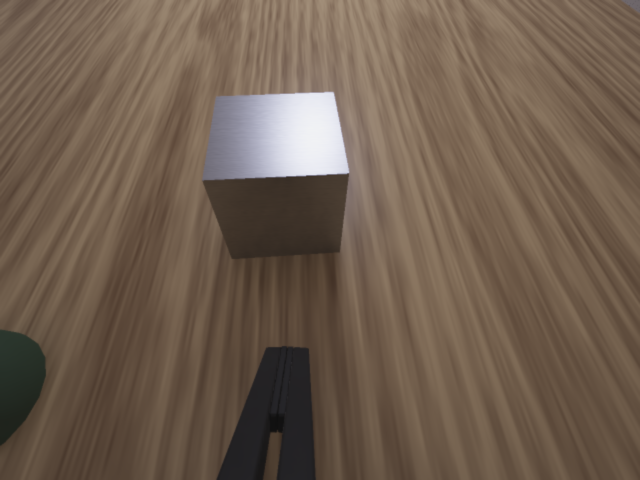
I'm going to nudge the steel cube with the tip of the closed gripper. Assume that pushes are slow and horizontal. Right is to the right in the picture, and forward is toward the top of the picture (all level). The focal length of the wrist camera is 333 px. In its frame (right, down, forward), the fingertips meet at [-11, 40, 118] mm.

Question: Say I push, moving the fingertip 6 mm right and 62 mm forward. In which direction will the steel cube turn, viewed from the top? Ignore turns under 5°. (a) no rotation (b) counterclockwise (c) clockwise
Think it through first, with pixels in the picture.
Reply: The push goes from [287, 353] to [308, 217].
In the picture, it goes mostly up.
The center of mass is at [281, 178]. Projected to the push's height, it's at [283, 196].
The push's line passes right of the center of mass.
Pushing up, right of the center of mass, turns it counterclockwise.
Answer: b
